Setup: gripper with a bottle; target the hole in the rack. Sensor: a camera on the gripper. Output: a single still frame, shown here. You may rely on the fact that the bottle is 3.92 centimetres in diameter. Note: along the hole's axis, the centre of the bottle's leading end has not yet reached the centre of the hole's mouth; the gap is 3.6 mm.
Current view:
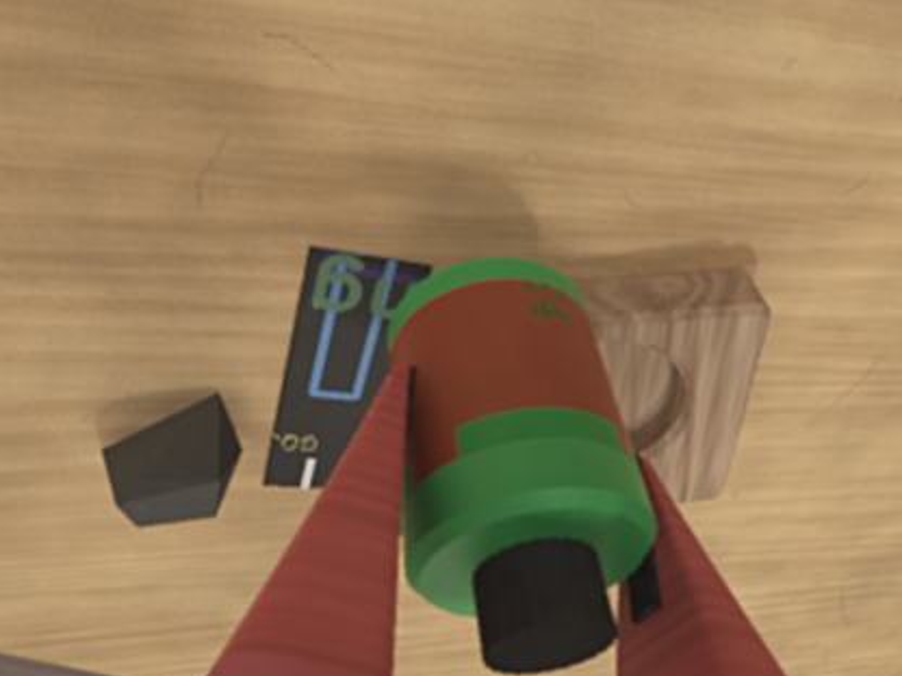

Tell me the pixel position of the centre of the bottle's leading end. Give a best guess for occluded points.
(487, 325)

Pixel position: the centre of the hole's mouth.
(600, 415)

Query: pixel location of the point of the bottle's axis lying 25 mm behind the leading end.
(507, 427)

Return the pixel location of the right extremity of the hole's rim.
(687, 395)

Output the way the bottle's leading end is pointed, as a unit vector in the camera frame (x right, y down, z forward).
[-0.17, -0.72, 0.67]

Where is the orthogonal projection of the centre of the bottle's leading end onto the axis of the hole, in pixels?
(603, 426)

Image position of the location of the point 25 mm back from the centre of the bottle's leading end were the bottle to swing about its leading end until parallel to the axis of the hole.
(500, 415)

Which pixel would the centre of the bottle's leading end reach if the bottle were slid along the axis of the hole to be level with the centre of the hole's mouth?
(485, 314)

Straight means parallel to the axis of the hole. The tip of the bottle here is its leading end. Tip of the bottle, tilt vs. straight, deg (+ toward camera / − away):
8°

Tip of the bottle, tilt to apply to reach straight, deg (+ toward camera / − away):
-8°

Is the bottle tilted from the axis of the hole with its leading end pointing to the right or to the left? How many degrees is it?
1° left

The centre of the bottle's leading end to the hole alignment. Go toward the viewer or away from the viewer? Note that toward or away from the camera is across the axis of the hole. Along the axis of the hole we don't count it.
away

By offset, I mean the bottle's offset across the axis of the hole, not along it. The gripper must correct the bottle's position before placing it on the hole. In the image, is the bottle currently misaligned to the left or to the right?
To the left
